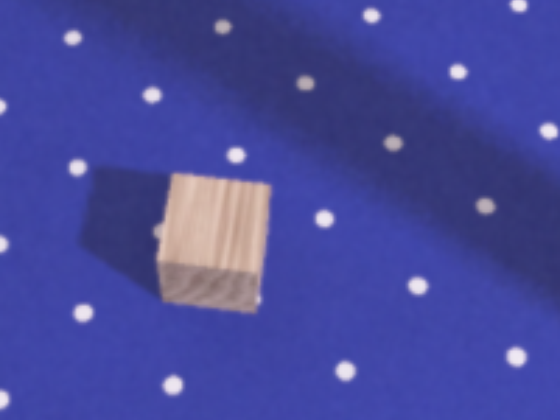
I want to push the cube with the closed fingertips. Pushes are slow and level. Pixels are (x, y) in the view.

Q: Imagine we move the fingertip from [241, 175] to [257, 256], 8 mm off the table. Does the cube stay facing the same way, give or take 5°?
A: No.
